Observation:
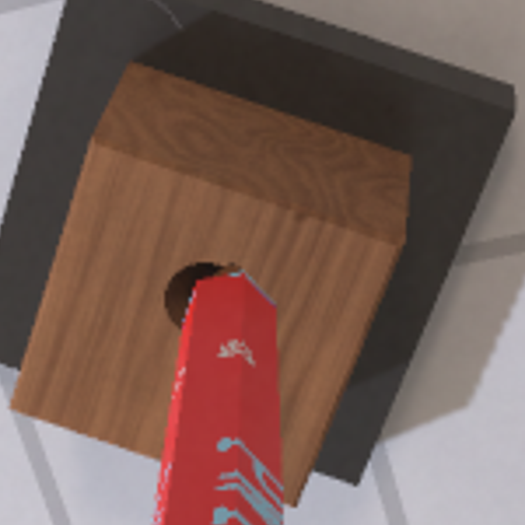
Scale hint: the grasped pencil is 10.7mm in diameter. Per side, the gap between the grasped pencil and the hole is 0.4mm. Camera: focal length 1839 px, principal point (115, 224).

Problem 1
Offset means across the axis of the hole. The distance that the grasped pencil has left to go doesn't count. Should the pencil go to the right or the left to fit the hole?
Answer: It should go to the left.

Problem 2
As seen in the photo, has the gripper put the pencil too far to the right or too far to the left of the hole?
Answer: It has put it too far to the right.

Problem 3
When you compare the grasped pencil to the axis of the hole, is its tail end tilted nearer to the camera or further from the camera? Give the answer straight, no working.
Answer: nearer

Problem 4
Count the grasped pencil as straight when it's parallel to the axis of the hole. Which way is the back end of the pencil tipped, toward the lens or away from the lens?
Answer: Toward the lens

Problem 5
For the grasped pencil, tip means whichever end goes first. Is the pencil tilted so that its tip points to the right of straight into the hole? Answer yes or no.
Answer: no

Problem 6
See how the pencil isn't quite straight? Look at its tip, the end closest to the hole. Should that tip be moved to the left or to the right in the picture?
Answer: Right

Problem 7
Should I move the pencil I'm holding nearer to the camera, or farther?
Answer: I should move it farther.

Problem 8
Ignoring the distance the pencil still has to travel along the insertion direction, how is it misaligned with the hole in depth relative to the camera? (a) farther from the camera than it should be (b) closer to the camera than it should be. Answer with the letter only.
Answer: b

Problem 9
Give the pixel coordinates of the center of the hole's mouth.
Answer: (207, 301)

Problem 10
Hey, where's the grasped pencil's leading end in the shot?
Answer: (232, 266)

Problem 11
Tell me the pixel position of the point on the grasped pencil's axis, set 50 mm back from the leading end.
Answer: (225, 377)

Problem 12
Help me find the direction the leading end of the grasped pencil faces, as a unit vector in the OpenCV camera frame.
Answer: [0.08, -0.20, 0.98]

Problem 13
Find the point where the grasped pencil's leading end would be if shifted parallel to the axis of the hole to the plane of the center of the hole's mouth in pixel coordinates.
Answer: (236, 250)

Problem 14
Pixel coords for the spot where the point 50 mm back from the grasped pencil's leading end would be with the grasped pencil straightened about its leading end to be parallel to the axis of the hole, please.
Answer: (175, 478)
